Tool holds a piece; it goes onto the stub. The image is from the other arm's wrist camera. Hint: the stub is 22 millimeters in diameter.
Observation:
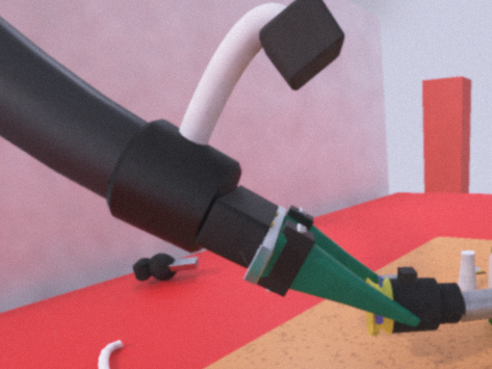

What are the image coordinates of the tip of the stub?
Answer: (458, 307)
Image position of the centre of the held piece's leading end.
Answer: (455, 302)
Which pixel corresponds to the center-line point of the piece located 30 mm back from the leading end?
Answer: (414, 304)
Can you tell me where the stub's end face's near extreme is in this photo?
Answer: (462, 307)
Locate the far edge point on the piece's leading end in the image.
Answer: (449, 303)
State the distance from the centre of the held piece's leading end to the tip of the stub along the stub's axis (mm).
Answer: 2 mm
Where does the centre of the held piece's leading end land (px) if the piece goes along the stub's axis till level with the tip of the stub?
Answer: (458, 302)
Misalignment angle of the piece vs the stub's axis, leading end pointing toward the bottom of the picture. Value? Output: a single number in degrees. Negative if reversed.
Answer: 4
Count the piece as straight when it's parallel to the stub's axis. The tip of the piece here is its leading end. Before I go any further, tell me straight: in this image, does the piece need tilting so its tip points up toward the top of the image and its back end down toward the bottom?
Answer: Yes
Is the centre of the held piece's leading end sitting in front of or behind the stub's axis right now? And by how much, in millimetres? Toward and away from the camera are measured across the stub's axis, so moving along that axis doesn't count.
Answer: Hard to tell from this view: probably between 8 mm in front and 3 mm behind. I'd look again from closer, or from another side.
